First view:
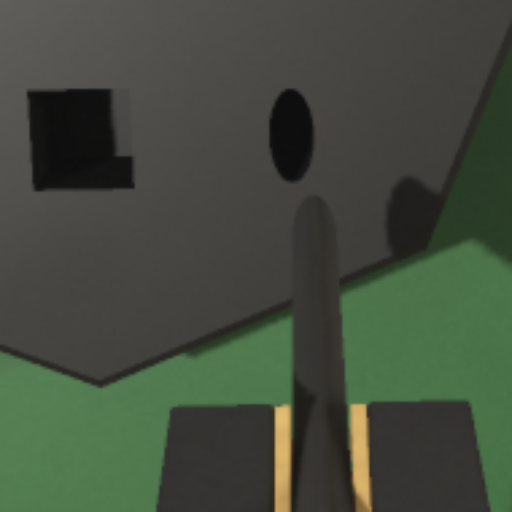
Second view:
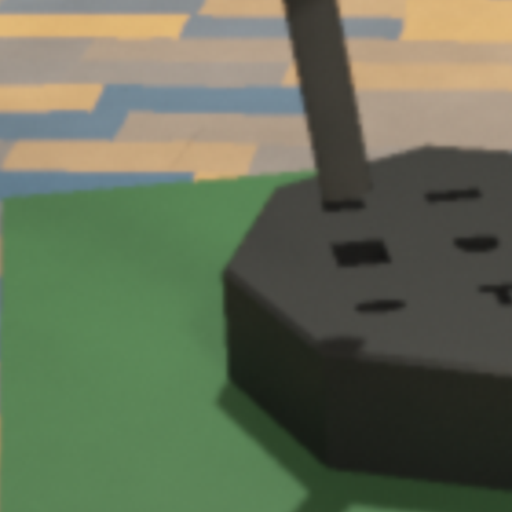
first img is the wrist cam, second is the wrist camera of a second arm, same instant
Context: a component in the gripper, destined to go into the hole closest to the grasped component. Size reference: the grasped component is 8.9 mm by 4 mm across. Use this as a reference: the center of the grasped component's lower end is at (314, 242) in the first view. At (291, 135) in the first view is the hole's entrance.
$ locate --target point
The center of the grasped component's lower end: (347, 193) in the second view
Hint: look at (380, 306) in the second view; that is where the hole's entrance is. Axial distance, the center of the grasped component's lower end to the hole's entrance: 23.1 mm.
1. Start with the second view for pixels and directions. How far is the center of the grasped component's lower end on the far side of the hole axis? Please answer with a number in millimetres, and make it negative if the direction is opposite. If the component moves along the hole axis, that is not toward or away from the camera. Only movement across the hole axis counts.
-2.9

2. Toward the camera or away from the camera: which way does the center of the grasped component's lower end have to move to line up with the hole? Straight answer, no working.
Away

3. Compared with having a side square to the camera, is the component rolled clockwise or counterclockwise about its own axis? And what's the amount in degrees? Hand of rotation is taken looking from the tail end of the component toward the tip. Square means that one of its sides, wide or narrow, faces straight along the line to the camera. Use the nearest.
Unclear from this view: probably between 11° clockwise and 22° counterclockwise. A closer look or another angle would help.

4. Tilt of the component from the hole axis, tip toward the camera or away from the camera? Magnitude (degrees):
Away, 2°

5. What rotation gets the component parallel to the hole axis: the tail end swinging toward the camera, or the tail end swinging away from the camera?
Away
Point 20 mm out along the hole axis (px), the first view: (289, 174)
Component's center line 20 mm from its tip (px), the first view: (317, 335)
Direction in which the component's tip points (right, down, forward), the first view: [-0.03, -0.41, 0.91]
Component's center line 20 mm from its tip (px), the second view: (326, 86)
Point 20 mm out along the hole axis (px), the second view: (378, 202)
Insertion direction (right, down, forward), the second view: [0.04, 0.92, 0.39]
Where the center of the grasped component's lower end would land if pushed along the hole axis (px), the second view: (350, 315)
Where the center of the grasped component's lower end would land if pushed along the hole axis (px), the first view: (313, 190)
